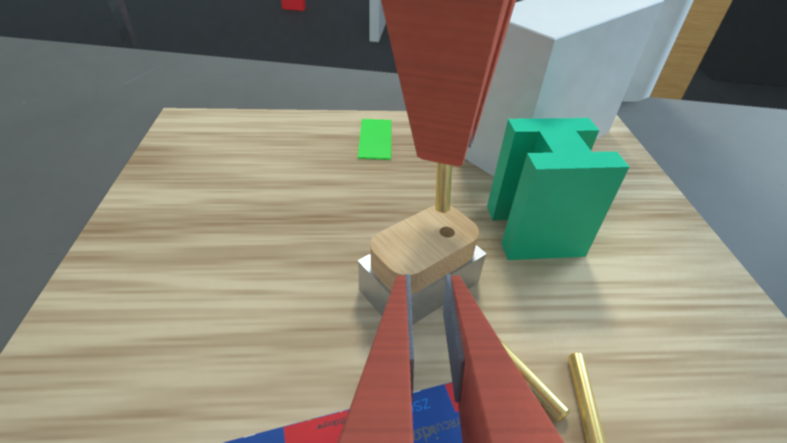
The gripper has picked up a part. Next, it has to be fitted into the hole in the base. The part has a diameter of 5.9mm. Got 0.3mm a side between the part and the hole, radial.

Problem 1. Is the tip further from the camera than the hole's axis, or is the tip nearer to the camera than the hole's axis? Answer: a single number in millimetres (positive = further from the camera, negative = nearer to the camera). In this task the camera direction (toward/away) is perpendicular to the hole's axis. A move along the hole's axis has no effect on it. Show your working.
Tip at (442, 211), hole at (447, 231)
Gap along the axis ≈ 7.1 mm
Pushed straight in, it lands at (440, 224)
Its miss has a component of 6.8 px further from the camera
Scale that way ≈ 1.65 px/mm
Offset = 6.8 / 1.65 = 4.1 mm
=> 4.1

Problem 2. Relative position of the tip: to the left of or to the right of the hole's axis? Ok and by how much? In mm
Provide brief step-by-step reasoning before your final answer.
Tip at (442, 211), hole at (447, 231)
Gap along the axis ≈ 7.1 mm
Pushed straight in, it lands at (440, 224)
Its miss has a component of 7.8 px to the left
Scale that way ≈ 2.45 px/mm
Offset = 7.8 / 2.45 = 3.2 mm
=> Left, 3.2 mm

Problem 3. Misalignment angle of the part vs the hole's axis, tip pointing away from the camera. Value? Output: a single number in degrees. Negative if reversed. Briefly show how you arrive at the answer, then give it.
Tip at (442, 211)
10 mm back along its center line: (443, 187)
If it were straight, that would be at (445, 191)
The difference has a component of 5.3 px further from the camera
At about 1.57 px/mm, that's 5.3 / 1.57 = 3.4 mm
Its upper end leans asin(3.4 / 10) = 20° that way, so its tip points nearer to the camera
=> -20

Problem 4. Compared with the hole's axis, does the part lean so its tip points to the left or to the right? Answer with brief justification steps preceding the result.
Tip at (442, 211)
10 mm back along its center line: (443, 187)
If it were straight, that would be at (445, 191)
The difference has a component of 2.7 px to the left
At about 2.56 px/mm, that's 2.7 / 2.56 = 1.1 mm
Its upper end leans asin(1.1 / 10) = 6° that way, so its tip points to the right
=> Right
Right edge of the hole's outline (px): (455, 233)
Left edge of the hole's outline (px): (439, 230)
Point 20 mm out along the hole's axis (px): (453, 193)
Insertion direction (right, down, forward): [-0.04, 0.74, 0.68]
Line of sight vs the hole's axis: 47°
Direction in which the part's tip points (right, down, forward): [0.00, 0.93, 0.38]
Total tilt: 21°
